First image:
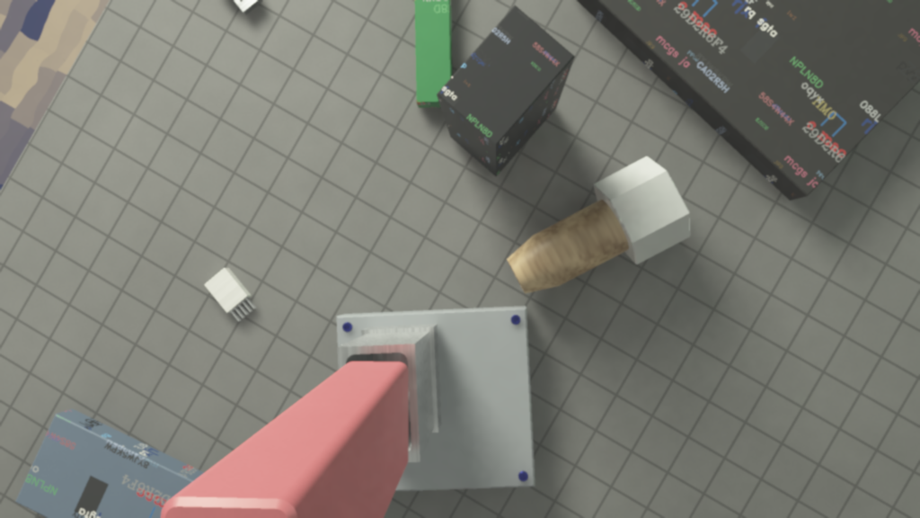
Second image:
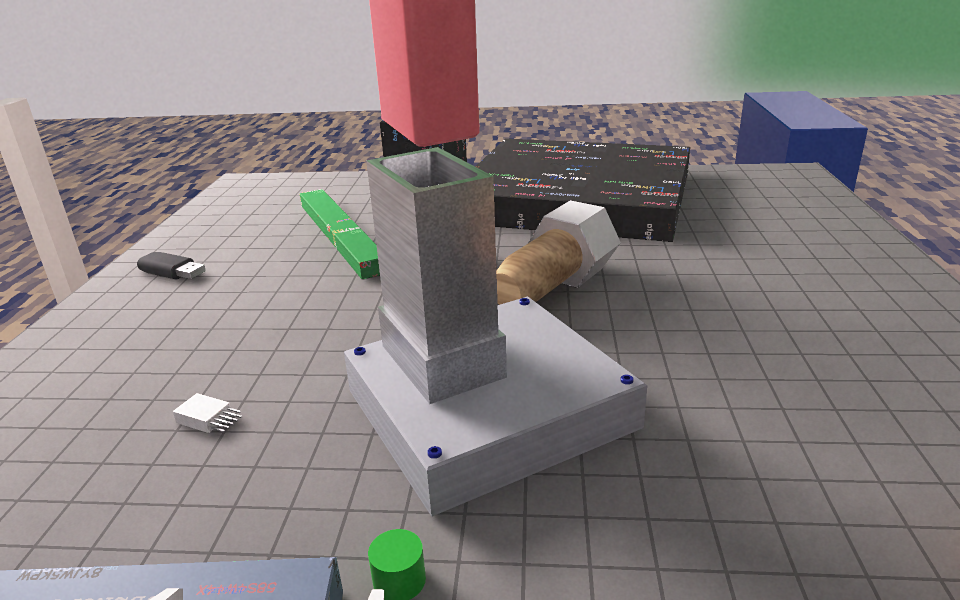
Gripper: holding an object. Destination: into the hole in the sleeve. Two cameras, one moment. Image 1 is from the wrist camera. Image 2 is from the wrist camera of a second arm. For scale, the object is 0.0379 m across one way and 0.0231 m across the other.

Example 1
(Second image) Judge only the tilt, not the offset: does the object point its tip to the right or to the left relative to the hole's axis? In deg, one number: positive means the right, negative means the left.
0

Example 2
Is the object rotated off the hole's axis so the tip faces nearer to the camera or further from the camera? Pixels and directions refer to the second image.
Further

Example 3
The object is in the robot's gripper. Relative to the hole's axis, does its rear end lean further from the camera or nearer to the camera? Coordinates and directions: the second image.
Nearer

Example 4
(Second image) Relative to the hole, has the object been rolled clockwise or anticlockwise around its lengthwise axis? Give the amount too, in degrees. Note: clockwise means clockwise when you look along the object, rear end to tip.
Clockwise, 3°
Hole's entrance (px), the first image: (378, 404)
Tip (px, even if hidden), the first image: (376, 414)
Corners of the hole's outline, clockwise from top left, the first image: (345, 354), (407, 352), (411, 454), (349, 456)
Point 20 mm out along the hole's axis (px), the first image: (369, 414)
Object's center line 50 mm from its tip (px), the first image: (347, 453)
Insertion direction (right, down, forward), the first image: [0.05, 0.02, 1.00]
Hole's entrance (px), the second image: (426, 168)
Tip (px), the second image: (428, 128)
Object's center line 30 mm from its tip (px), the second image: (422, 36)
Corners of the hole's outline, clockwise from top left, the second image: (376, 161), (433, 150), (481, 175), (418, 188)
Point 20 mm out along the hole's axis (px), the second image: (422, 111)
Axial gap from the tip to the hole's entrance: 14.1 mm
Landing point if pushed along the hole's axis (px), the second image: (431, 168)
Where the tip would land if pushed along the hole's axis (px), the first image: (382, 407)

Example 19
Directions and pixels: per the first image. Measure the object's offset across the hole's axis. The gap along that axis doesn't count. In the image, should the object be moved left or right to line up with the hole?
Left
